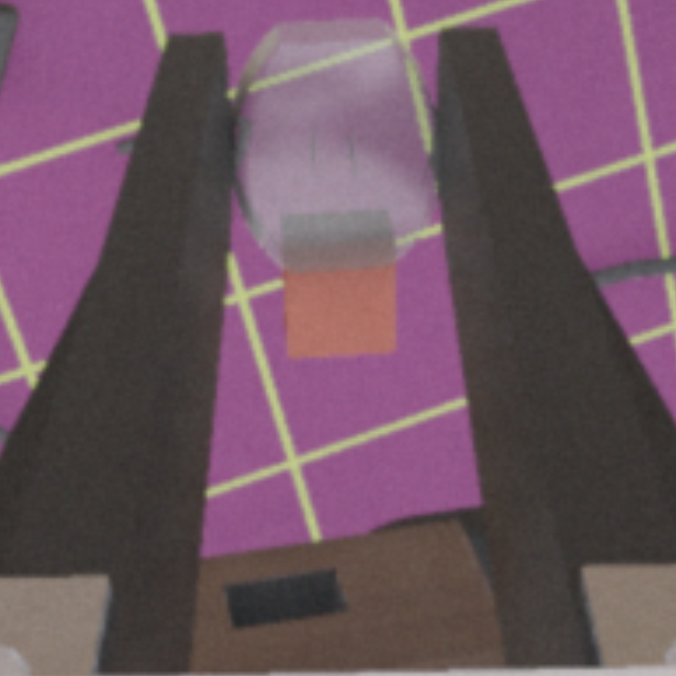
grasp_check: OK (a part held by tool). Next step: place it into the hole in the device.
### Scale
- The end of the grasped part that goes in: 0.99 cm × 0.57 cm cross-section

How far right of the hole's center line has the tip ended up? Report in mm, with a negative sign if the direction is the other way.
5.7
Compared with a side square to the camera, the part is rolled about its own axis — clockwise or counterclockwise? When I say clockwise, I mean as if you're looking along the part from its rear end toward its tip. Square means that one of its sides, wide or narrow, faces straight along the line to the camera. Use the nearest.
counterclockwise
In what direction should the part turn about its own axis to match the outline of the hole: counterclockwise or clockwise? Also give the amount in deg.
7° counterclockwise
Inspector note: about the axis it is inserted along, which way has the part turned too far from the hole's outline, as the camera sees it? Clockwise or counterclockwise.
clockwise
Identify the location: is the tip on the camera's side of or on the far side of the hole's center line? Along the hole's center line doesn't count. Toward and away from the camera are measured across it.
far side
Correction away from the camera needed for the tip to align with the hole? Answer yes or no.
no
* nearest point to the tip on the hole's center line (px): [277, 404]
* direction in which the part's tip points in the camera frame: [0.03, 0.95, 0.32]
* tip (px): [339, 340]
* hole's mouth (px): [284, 597]
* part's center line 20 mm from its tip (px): [334, 140]
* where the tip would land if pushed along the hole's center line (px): [344, 525]
